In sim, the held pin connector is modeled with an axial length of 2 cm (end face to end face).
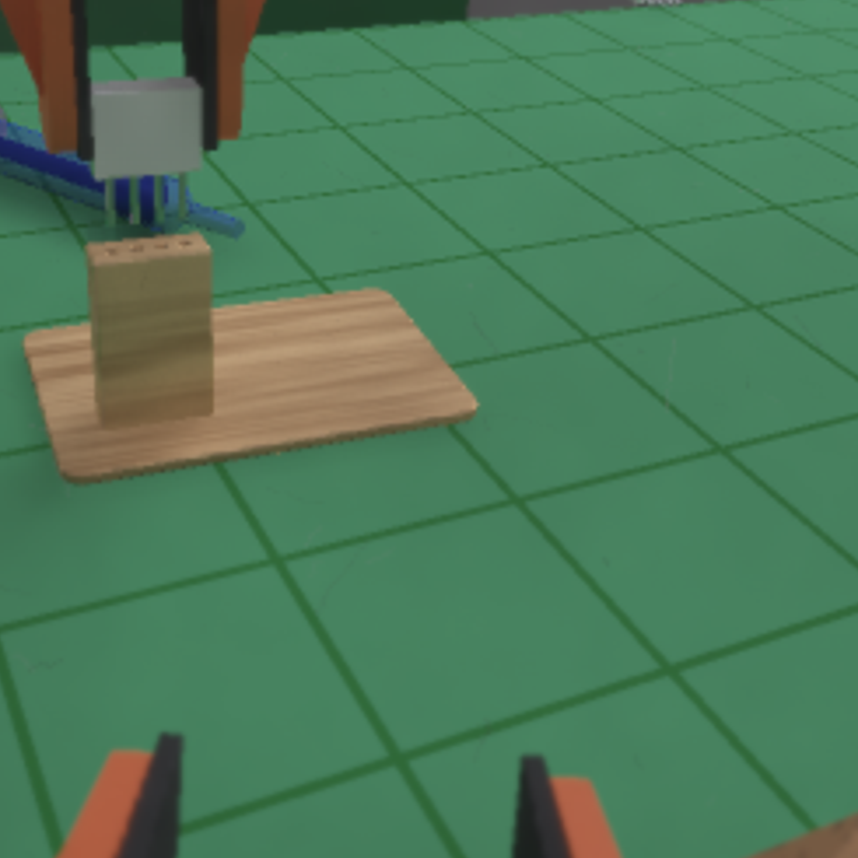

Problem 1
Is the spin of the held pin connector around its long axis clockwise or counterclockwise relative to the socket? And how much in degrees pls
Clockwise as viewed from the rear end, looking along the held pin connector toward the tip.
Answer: 0.0°
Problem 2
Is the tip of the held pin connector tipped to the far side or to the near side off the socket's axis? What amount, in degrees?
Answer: 0.0°
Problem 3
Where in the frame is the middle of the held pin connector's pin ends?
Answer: x=147, y=221
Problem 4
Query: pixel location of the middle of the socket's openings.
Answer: x=148, y=247
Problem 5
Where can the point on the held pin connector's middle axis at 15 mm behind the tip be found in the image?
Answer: x=143, y=122
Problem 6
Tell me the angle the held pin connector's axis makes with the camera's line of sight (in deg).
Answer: 65.6
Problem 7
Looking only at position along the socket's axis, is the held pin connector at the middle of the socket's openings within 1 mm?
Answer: no
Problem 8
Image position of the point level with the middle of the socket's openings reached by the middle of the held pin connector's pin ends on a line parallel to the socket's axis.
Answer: x=148, y=247
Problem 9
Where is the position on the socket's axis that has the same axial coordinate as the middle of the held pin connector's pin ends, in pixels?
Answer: x=147, y=221
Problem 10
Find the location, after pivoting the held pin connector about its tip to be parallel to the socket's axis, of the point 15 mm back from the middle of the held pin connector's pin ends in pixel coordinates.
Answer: x=143, y=122
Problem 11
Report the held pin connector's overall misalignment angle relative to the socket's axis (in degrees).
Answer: 0.0
